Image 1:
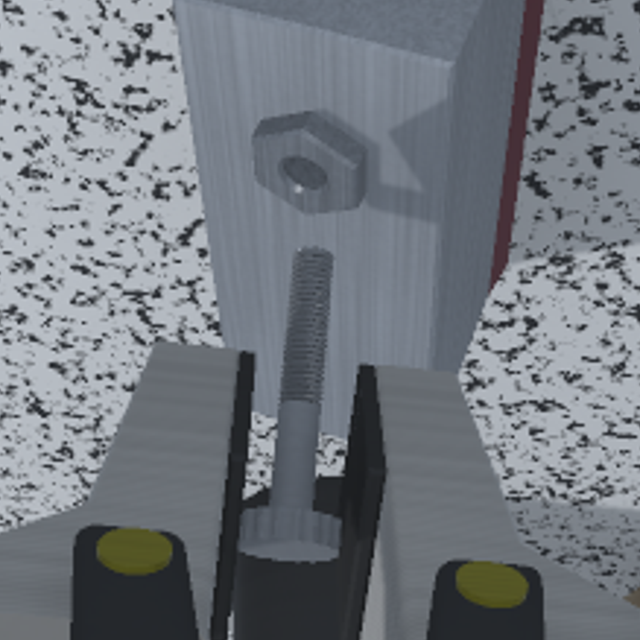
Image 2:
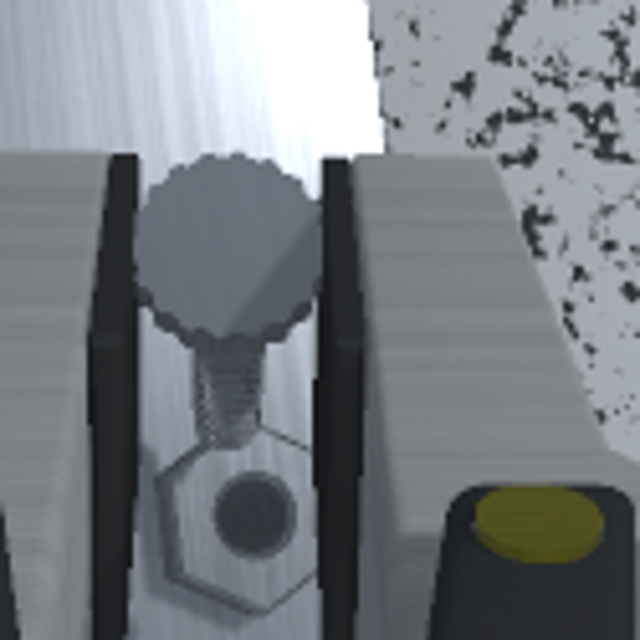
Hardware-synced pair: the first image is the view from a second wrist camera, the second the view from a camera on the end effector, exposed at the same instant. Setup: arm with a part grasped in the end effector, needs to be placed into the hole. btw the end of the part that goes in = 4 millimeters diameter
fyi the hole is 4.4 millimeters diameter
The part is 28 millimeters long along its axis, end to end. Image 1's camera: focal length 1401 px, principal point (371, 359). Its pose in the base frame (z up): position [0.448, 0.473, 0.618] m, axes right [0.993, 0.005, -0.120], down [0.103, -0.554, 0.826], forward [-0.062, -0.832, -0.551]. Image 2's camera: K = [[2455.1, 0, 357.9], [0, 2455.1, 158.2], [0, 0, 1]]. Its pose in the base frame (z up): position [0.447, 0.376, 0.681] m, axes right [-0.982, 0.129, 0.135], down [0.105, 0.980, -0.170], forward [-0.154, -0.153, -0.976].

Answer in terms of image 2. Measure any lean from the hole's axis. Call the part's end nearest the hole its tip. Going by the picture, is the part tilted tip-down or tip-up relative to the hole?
tip-down
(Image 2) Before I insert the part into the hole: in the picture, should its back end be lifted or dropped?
Dropped
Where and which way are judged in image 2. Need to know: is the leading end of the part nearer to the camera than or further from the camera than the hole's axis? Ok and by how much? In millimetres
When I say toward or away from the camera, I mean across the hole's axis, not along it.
nearer, 1.8 mm
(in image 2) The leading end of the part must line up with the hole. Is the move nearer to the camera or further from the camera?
further
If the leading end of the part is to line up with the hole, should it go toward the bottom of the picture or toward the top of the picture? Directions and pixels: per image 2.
down
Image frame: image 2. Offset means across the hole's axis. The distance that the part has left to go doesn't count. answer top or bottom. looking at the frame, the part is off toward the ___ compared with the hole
top
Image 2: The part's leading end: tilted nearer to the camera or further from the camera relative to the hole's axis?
further
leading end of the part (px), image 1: (313, 254)
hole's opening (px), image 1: (303, 176)
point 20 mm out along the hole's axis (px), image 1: (220, 343)
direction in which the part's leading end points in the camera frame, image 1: [0.07, -0.94, 0.33]
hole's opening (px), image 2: (255, 515)
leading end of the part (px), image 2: (227, 420)
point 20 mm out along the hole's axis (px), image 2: (372, 494)
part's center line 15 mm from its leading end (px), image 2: (228, 335)
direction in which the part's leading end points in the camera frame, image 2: [-0.05, 0.40, 0.92]
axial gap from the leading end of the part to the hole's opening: 4.3 mm
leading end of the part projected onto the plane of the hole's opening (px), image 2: (206, 427)
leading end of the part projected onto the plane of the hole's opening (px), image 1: (329, 221)
